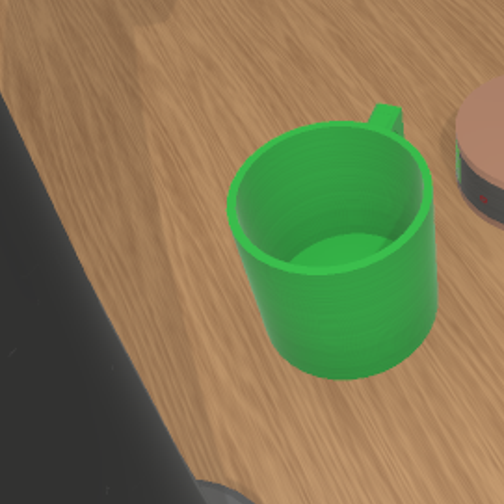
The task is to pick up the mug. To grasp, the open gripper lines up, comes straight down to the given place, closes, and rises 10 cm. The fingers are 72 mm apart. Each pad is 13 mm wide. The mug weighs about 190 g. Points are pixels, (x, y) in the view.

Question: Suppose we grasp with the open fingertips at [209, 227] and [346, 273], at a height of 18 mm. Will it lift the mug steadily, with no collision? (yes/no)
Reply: yes
